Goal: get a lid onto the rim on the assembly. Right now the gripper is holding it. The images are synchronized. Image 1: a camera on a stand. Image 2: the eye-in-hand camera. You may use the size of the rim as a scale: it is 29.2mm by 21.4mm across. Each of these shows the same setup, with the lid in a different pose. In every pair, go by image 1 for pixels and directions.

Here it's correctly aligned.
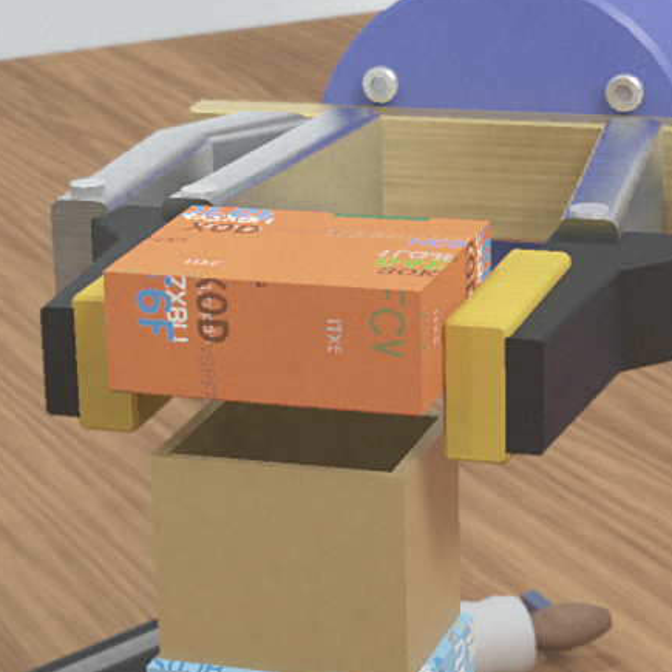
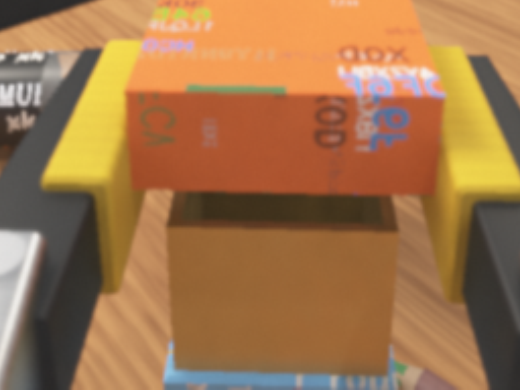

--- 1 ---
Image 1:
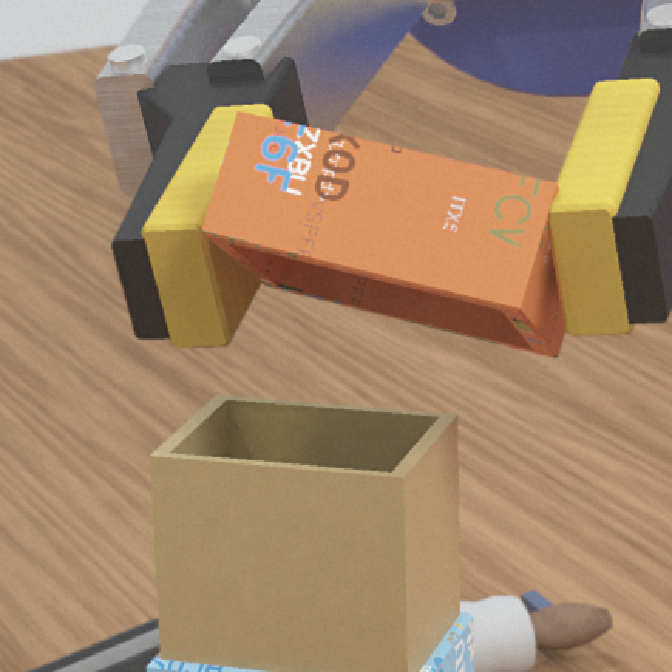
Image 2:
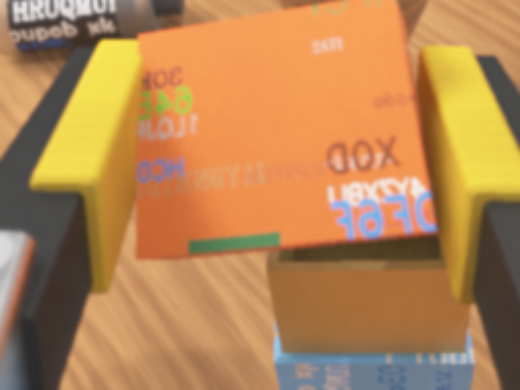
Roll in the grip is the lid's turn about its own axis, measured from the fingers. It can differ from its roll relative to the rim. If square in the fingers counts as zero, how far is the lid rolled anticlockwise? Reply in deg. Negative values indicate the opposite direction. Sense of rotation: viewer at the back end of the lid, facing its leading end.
6

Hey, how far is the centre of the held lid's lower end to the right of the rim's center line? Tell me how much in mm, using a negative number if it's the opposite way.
9.0
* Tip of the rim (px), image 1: (305, 434)
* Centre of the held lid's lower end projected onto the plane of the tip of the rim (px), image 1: (386, 438)
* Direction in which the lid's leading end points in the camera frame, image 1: [-0.29, 0.96, -0.07]
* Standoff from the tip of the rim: 16.4 mm

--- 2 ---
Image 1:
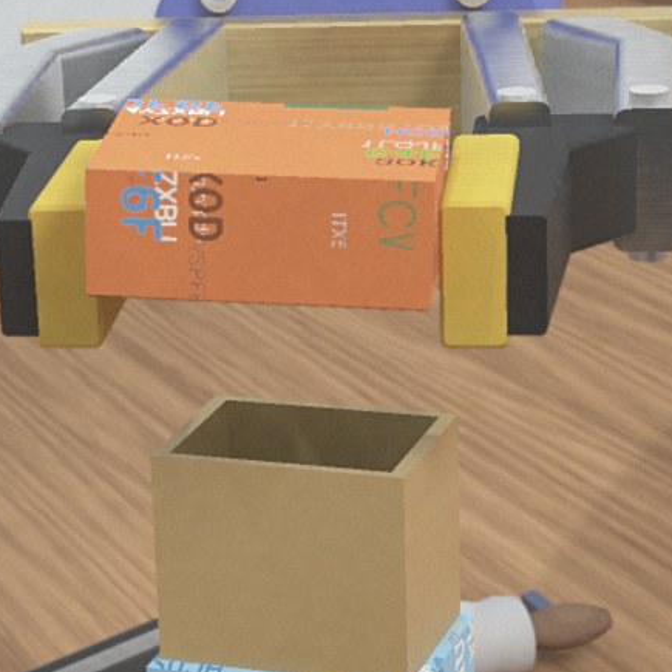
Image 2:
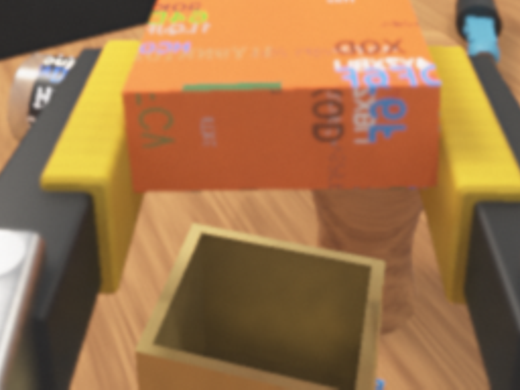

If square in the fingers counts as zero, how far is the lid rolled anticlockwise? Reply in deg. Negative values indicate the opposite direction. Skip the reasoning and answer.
0

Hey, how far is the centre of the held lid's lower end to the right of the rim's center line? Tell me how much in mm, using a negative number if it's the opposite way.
-3.0
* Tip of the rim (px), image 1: (305, 434)
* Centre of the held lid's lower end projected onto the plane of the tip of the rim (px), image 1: (279, 461)
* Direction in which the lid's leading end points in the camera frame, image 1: [0.01, 0.93, 0.36]
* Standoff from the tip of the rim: 22.6 mm

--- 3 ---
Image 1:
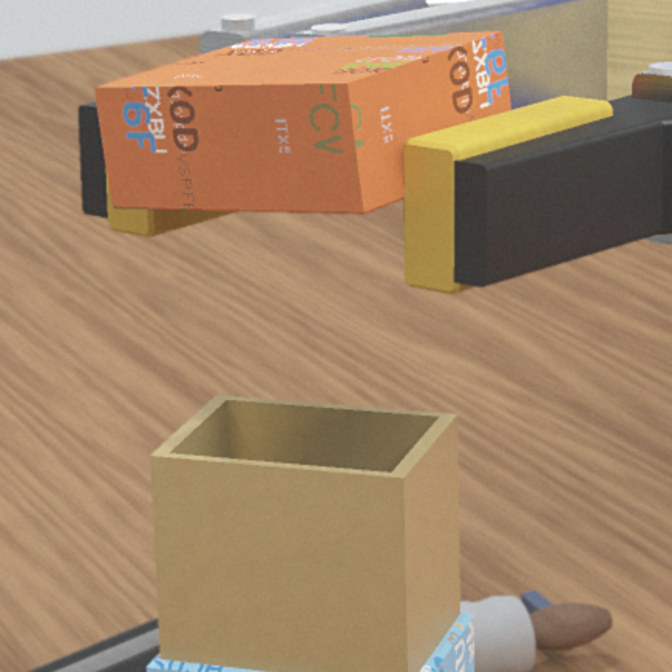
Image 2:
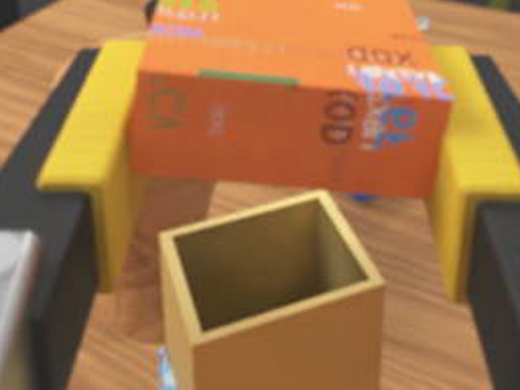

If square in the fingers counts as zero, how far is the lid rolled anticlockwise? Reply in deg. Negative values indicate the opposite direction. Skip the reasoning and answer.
2

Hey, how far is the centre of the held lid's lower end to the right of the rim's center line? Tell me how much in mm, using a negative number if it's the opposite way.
1.6
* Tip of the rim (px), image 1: (305, 434)
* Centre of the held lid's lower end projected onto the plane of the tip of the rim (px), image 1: (319, 419)
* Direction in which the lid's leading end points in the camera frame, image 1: [0.15, 0.96, 0.25]
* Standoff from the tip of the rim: 27.8 mm
